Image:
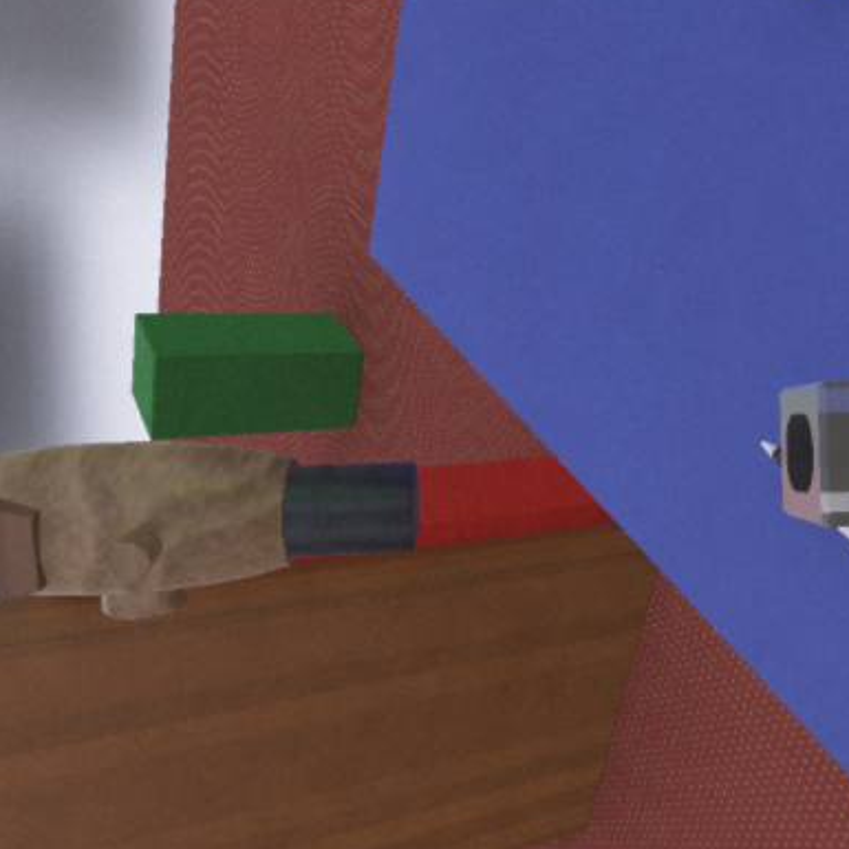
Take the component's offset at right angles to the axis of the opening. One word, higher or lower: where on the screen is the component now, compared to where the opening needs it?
lower
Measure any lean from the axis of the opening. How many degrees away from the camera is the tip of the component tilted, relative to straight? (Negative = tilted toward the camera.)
3.4°
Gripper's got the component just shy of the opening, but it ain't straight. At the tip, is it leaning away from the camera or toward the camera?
Away
